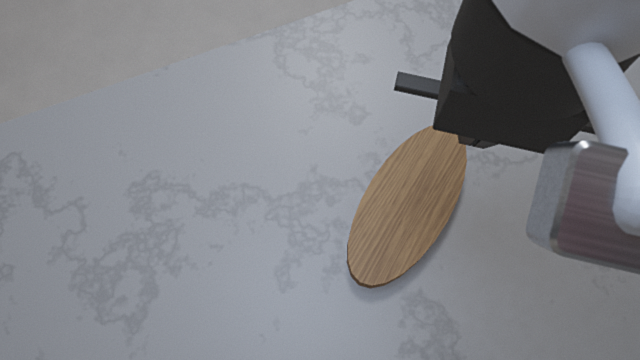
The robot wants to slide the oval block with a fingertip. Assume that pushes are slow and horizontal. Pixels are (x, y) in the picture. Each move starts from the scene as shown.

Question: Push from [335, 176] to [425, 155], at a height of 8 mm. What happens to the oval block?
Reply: It slides, and turns clockwise by about 20° (seen from above).

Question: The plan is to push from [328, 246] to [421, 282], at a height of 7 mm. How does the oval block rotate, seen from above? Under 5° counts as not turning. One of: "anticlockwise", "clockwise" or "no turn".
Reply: anticlockwise

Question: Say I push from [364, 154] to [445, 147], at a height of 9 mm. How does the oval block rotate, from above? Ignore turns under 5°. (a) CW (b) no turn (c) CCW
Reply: a
